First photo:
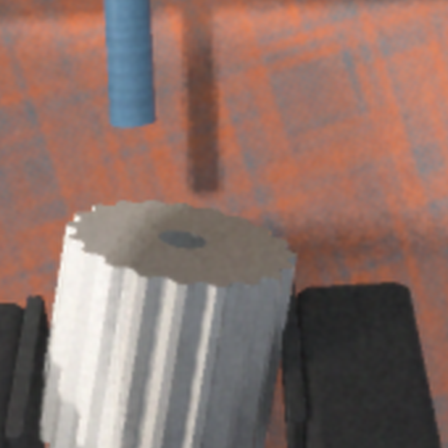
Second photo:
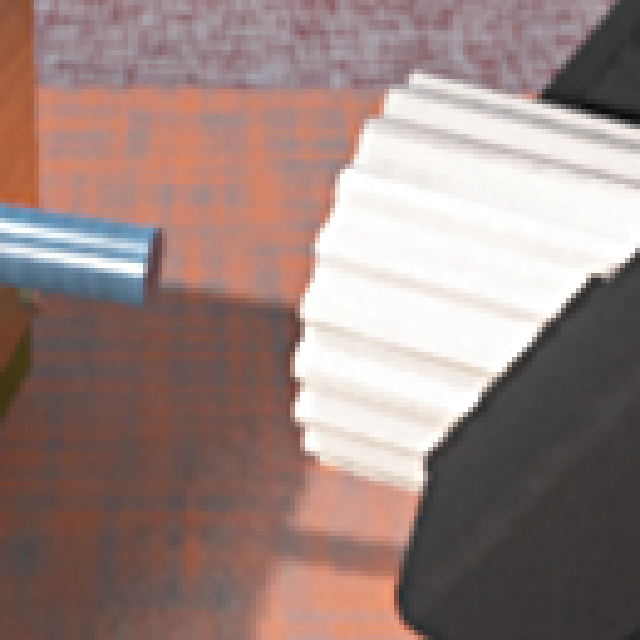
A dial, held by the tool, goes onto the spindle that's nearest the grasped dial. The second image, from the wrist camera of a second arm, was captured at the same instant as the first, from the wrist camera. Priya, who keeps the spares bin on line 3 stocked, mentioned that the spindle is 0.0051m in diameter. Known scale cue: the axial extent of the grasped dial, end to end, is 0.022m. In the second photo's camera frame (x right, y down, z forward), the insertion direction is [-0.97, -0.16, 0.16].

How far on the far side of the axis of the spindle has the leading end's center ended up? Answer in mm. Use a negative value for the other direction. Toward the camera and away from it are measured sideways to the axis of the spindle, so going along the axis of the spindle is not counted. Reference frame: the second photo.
+4

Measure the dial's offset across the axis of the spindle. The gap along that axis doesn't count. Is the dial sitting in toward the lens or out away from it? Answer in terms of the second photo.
out

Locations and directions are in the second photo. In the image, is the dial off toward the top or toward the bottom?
Top

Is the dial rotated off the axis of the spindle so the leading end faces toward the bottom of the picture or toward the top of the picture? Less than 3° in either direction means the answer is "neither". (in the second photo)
up

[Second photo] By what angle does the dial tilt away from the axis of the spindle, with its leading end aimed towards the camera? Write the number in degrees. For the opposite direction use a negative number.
-10
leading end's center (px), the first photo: (182, 239)
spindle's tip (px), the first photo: (133, 121)
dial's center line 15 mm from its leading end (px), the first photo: (161, 371)
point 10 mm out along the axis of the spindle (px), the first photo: (137, 211)
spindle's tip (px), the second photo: (153, 267)
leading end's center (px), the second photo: (378, 268)
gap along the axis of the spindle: 14 mm
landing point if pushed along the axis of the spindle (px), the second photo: (173, 236)
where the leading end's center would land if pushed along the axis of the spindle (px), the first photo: (176, 118)

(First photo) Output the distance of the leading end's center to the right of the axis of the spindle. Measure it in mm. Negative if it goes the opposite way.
+5

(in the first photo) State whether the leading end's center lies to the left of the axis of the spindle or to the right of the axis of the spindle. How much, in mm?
5 mm right
